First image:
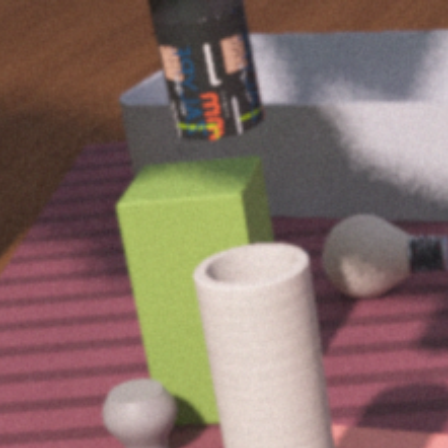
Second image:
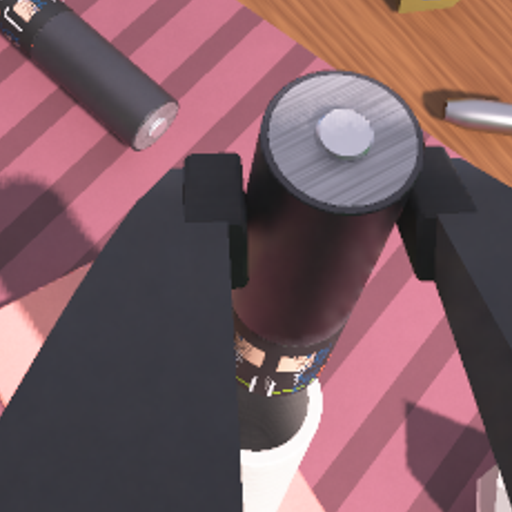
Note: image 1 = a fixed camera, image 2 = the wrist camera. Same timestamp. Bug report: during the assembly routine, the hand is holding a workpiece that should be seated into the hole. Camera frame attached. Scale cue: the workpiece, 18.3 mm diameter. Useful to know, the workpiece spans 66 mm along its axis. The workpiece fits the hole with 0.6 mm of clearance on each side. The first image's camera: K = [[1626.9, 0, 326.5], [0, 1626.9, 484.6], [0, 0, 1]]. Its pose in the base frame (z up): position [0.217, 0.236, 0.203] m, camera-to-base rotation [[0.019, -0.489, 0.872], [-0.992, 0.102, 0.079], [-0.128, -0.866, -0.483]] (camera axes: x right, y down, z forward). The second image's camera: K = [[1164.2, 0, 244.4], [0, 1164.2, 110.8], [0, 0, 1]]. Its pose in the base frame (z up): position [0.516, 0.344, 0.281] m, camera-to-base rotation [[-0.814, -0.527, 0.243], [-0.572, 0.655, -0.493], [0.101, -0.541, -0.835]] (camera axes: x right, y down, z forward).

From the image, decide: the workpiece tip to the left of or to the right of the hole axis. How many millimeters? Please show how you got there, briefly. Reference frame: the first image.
Tip at (220, 125), hole at (250, 264)
Gap along the axis ≈ 30.5 mm
Pushed straight in, it lands at (243, 266)
Its miss has a component of 7.3 px left
Scale that way ≈ 4.74 px/mm
Offset = 7.3 / 4.74 = 1.5 mm
So: left, 1.5 mm

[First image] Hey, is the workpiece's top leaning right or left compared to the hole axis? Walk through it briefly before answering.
Tip at (220, 125)
20 mm back along its center line: (200, 27)
If it were straight, that would be at (204, 26)
The difference has a component of 3.6 px left
At about 5.11 px/mm, that's 3.6 / 5.11 = 0.7 mm
Its top leans asin(0.7 / 20) = 2° that way, so its tip points right
So: left

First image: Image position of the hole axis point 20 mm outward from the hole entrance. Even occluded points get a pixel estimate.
(236, 173)

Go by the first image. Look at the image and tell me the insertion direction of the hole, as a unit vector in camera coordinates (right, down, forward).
[0.13, 0.87, 0.48]

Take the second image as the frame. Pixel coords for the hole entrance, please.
(255, 397)

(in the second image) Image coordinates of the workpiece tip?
(272, 340)

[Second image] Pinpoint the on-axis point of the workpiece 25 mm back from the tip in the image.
(293, 279)

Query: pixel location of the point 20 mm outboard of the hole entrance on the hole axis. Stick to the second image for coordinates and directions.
(268, 356)

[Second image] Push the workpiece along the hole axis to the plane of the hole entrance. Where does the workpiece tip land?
(251, 404)
